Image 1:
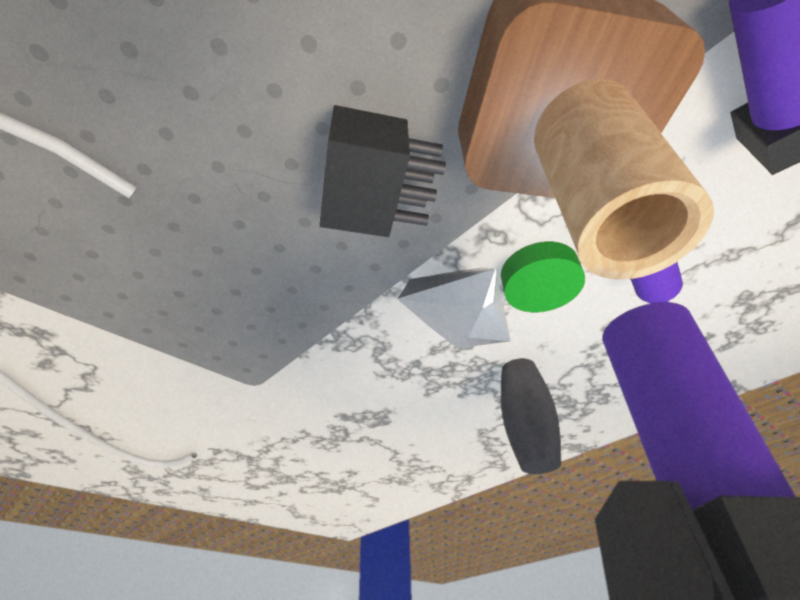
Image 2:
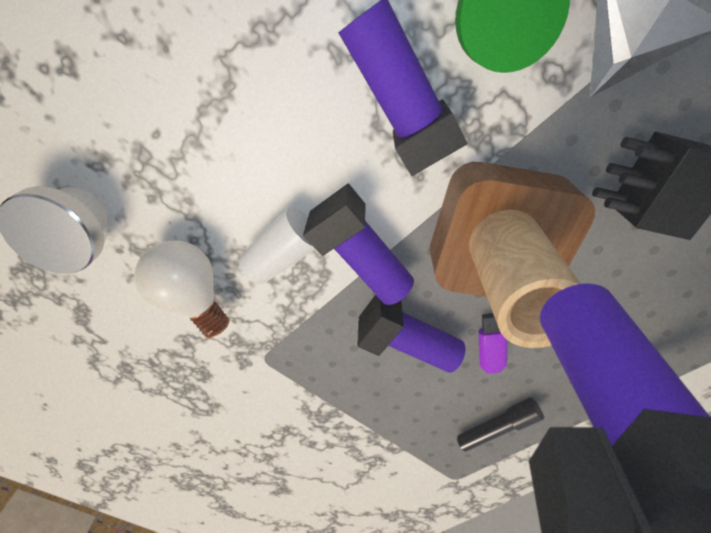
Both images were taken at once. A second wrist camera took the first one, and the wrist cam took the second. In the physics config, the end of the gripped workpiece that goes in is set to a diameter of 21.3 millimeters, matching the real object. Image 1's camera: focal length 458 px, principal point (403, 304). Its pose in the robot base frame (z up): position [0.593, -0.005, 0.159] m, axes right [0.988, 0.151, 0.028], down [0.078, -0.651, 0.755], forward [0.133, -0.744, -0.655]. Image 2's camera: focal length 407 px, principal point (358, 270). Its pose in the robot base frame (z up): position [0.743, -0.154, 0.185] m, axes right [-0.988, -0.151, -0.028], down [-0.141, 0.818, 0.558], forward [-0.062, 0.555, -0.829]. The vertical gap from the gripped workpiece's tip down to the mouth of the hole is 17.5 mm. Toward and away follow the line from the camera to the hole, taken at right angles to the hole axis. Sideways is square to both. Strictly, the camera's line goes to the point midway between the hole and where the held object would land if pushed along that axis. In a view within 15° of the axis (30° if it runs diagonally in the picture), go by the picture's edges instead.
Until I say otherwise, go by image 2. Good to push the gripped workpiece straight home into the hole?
No. Shift the gripped workpiece 9.2 mm to the left and 13.2 mm away from the viewer. Then slide it straight in.
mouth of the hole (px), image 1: (643, 235)
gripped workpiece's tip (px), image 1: (645, 329)
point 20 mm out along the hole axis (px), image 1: (676, 293)
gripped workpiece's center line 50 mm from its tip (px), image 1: (748, 545)
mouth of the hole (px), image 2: (543, 315)
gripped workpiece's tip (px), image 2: (576, 312)
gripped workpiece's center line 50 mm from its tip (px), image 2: (681, 475)
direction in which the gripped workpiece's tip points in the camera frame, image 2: [0.03, -0.56, 0.83]
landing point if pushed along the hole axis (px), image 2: (554, 278)
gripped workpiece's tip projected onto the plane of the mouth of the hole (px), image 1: (622, 279)

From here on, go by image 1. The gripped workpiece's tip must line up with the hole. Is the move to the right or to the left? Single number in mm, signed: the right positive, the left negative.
9.4

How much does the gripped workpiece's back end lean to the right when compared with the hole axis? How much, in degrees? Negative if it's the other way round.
0
